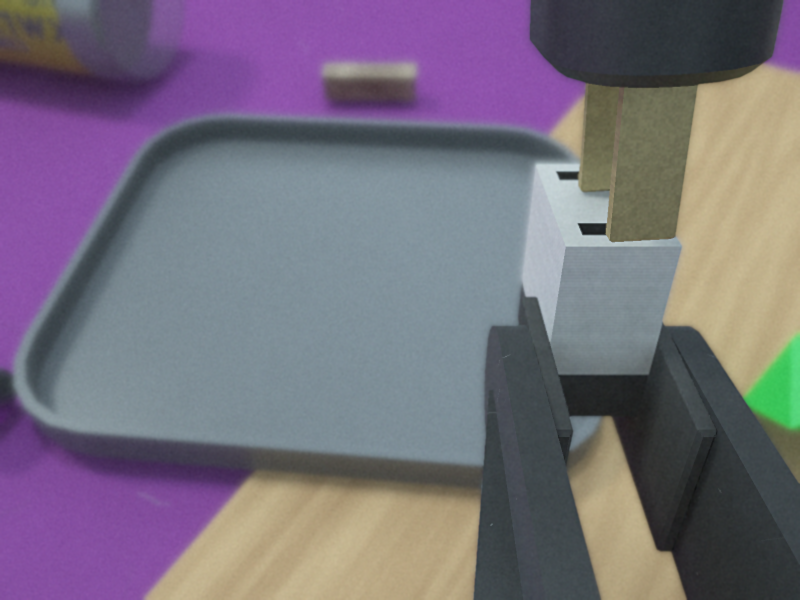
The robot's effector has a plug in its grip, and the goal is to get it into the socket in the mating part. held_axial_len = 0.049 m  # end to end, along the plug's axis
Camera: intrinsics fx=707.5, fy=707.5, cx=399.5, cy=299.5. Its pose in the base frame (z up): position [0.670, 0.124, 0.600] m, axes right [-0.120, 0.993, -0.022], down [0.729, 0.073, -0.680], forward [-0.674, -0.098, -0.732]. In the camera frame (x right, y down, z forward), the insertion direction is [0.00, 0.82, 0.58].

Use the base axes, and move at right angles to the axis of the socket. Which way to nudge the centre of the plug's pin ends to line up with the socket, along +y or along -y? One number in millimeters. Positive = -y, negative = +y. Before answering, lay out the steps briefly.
Move right ≈ -2.4 mm, along [0.19, 0.98, 0.04]
Move to the far side ≈ 3.8 mm, along [-0.96, 0.20, -0.20]
y: -2.4 × 0.98 + 3.8 × 0.2 = -1.6 mm
=> 1.6
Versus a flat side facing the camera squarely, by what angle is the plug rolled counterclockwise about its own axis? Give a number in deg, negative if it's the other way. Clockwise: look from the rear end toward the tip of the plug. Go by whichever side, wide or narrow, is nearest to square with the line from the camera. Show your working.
Across its tip, its midline runs from (592, 214) to (652, 210)
Square to the camera, that would run from (591, 210) to (654, 214)
So it's rolled about 17° counterclockwise
=> 17
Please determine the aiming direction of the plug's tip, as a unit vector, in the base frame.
[0.28, 0.08, -0.96]
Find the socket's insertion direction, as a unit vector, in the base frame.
[0.21, 0.00, -0.98]
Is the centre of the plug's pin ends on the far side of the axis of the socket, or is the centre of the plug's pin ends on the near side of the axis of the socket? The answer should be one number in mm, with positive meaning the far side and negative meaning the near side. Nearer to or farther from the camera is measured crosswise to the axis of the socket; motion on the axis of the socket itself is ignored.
-3.8
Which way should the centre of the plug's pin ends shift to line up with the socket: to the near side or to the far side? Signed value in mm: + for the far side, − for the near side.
3.8
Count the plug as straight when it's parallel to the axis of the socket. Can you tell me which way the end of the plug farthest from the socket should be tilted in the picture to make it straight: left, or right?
Right
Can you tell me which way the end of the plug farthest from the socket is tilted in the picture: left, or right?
Left
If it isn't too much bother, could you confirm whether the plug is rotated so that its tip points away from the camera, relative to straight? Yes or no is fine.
No
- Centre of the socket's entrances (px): (601, 200)
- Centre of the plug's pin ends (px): (622, 212)
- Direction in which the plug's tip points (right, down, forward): [0.06, 0.86, 0.51]
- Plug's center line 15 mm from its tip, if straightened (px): (652, 68)
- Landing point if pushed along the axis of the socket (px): (620, 219)
